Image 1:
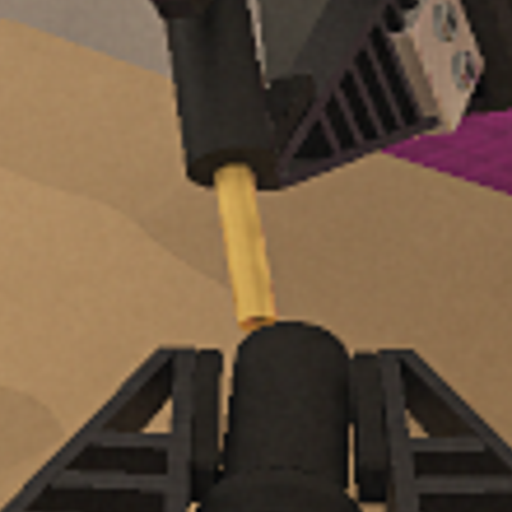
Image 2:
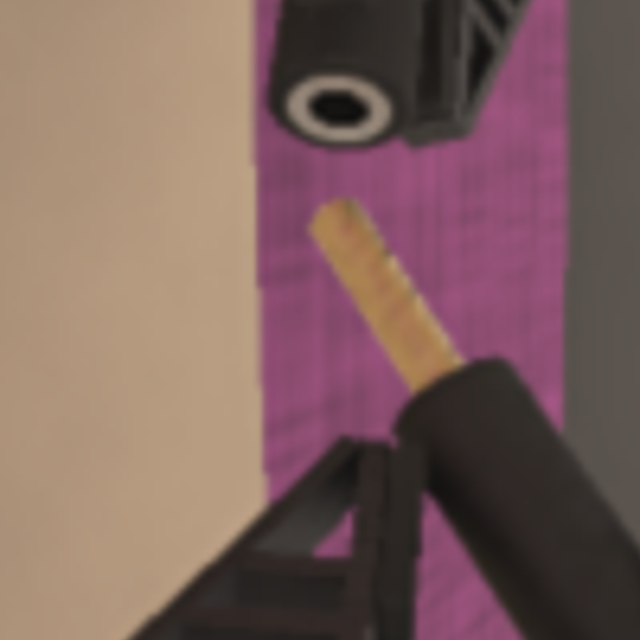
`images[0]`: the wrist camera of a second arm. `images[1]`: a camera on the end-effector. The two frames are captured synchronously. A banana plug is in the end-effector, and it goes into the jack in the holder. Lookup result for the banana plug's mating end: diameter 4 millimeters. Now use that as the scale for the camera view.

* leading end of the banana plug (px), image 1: (258, 328)
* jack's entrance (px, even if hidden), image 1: (292, 362)
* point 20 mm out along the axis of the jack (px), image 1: (302, 236)
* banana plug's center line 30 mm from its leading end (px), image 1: (216, 70)
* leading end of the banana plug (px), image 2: (331, 212)
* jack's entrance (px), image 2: (339, 108)
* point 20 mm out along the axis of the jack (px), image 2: (312, 340)
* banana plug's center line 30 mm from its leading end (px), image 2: (546, 541)
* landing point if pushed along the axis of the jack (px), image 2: (339, 142)
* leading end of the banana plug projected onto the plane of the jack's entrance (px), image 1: (254, 372)
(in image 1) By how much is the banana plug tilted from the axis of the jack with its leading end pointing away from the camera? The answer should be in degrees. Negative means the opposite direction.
29
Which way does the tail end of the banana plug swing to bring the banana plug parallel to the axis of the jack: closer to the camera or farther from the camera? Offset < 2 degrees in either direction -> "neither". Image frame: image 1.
farther
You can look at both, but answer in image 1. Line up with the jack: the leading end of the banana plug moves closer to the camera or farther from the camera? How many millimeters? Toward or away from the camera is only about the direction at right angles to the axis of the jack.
closer, 1.8 mm
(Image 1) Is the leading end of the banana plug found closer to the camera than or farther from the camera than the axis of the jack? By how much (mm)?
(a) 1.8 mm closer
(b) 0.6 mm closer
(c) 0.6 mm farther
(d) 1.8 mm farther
d
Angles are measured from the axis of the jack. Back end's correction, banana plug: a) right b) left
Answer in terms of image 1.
a
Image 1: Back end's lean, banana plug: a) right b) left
b
